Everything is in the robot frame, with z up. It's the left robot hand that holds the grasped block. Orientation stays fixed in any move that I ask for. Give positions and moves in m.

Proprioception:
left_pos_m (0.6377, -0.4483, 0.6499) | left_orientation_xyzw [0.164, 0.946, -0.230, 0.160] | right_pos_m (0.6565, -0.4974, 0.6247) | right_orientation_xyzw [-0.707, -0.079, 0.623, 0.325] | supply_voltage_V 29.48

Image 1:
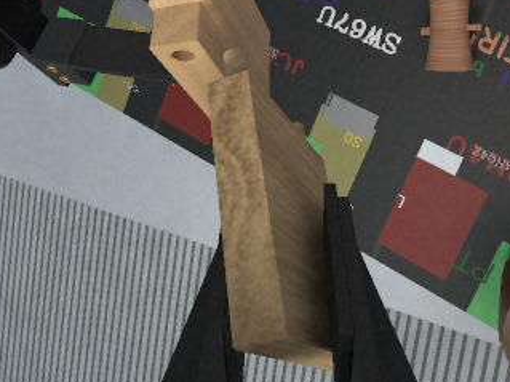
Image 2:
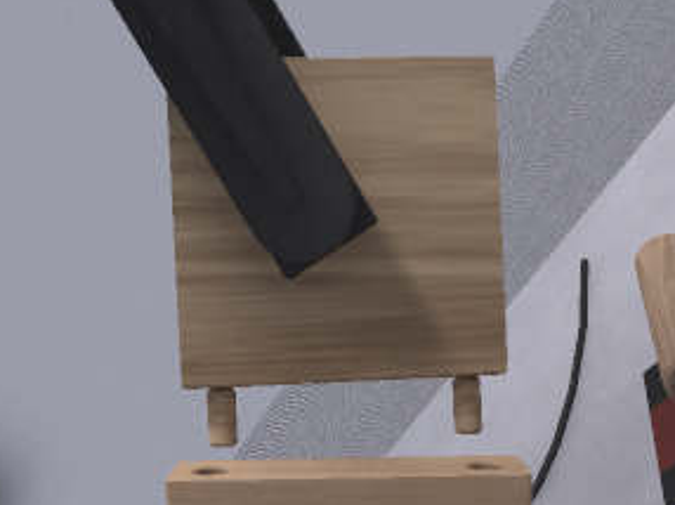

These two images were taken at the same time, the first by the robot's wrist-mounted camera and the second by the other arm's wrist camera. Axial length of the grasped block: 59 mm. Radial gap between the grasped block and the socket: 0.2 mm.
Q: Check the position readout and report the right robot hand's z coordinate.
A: 0.6247 m

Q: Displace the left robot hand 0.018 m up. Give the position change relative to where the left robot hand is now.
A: (0.0000, 0.0000, 0.0180)
